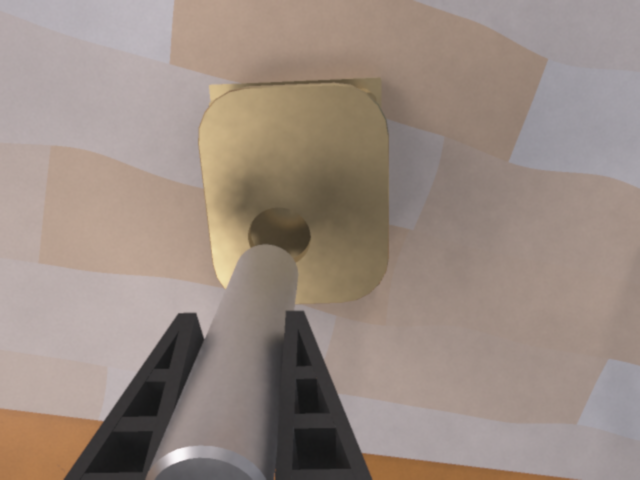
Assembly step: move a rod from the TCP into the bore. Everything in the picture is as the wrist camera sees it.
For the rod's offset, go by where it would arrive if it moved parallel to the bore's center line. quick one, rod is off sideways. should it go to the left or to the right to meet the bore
to the right
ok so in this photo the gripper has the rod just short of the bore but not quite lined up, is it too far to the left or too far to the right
too far to the left
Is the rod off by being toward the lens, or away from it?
Away from the lens, 2.8 mm.
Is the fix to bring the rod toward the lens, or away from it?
Toward the lens, 2.8 mm.
